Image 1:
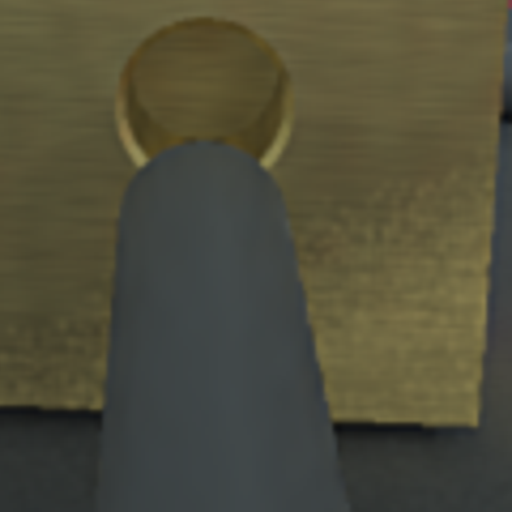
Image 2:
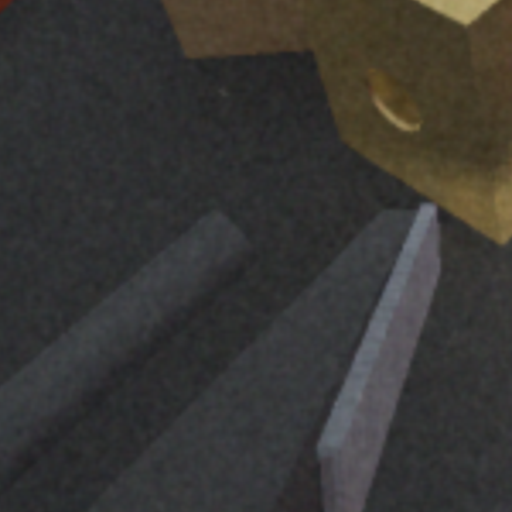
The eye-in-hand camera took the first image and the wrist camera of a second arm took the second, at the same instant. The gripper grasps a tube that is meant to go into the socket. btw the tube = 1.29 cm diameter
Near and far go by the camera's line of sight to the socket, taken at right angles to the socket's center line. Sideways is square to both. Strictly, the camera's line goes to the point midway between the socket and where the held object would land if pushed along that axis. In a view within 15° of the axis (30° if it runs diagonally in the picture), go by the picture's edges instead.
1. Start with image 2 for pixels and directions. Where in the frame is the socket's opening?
[392, 100]
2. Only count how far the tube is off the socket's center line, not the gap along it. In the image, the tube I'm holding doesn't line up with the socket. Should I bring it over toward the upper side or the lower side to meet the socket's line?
upper
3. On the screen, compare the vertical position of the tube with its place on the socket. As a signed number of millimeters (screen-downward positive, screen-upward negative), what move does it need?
-0.6 mm
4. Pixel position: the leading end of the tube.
[234, 236]
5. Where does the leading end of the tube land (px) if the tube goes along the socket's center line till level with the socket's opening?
[392, 103]
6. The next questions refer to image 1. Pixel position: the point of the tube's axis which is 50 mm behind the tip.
[217, 453]
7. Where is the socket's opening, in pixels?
[204, 106]
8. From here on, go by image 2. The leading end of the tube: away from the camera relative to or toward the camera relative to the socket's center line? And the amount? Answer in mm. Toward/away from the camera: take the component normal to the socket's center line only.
away, 0.9 mm
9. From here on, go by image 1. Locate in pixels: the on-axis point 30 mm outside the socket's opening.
[205, 176]
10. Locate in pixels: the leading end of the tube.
[202, 224]
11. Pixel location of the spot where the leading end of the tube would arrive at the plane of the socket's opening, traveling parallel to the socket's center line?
[203, 118]
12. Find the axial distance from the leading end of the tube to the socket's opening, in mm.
41.4 mm
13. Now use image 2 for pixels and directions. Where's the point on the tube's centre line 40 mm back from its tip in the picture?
[34, 410]
